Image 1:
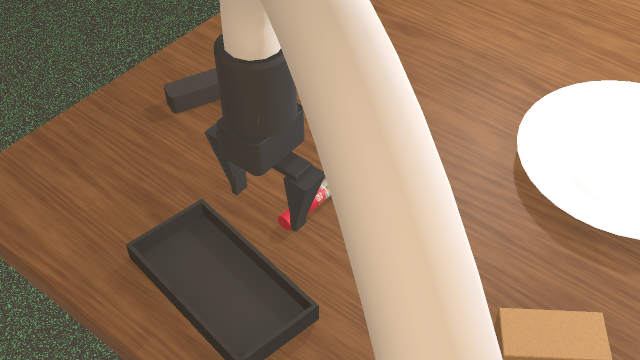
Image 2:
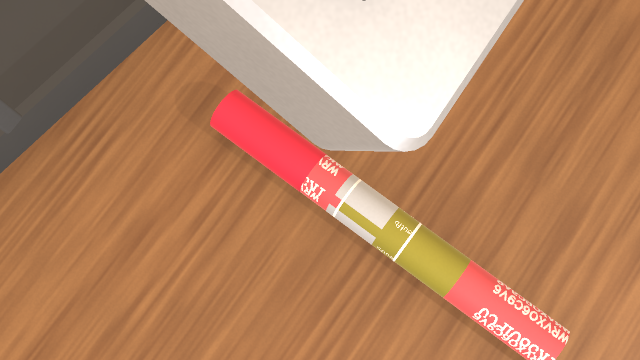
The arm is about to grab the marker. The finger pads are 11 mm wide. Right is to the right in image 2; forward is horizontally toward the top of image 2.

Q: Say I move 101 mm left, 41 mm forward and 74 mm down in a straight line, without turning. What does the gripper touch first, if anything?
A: The tray
